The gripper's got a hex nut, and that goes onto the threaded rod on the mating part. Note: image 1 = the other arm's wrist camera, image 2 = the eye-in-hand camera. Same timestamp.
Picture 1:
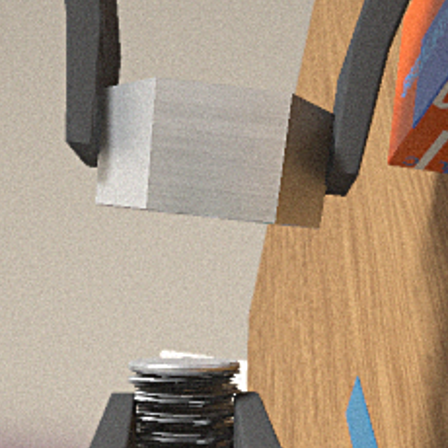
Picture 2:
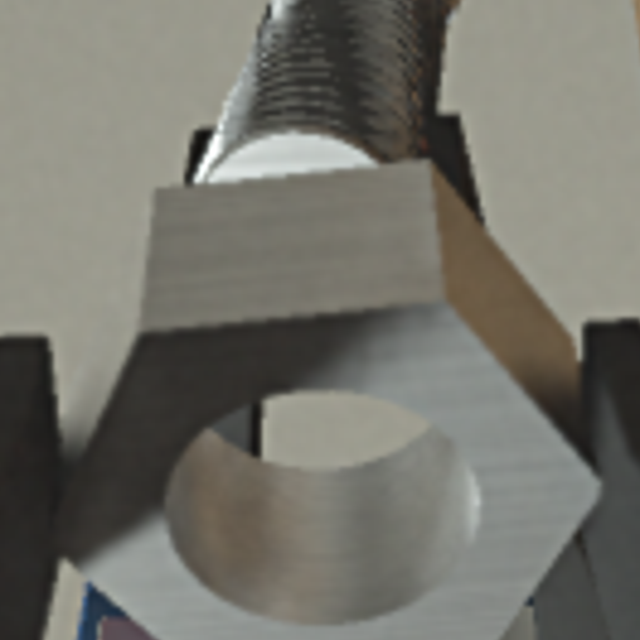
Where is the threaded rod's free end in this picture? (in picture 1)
(184, 360)
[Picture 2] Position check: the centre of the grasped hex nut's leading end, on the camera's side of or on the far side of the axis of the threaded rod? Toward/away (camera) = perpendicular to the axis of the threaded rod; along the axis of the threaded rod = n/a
Camera's side
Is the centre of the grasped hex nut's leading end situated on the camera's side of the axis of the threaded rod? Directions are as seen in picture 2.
Yes
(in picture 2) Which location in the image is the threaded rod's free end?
(302, 233)
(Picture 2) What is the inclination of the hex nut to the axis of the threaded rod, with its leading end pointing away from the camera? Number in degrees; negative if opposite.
-5
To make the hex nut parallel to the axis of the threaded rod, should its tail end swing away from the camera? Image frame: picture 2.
No
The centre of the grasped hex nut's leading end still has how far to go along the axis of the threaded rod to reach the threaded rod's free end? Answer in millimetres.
27.9 mm
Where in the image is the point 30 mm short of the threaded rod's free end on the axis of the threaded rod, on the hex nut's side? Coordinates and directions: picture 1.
(183, 205)
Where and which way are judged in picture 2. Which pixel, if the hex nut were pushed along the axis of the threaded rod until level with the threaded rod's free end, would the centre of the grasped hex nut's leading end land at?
(349, 223)
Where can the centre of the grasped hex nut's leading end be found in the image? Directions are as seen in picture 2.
(319, 361)
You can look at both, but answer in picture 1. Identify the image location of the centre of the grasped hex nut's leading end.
(208, 217)
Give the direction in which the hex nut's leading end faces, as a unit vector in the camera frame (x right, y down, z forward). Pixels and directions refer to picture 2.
[-0.03, -0.64, 0.77]
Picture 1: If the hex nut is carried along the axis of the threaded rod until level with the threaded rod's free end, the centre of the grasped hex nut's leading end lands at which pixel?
(207, 360)
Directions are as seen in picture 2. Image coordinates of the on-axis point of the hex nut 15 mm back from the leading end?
(321, 471)
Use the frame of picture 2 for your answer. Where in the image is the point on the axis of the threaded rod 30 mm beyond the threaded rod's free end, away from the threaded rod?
(263, 384)
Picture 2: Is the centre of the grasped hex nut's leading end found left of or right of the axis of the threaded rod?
Right
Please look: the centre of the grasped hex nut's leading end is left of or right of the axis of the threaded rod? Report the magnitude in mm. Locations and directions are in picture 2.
Right, 4.3 mm
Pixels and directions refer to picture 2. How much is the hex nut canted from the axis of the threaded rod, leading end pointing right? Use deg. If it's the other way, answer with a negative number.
-8
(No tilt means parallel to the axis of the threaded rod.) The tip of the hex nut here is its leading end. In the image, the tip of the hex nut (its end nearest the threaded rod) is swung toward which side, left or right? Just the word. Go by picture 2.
left
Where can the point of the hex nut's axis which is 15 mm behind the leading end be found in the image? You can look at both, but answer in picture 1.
(216, 133)
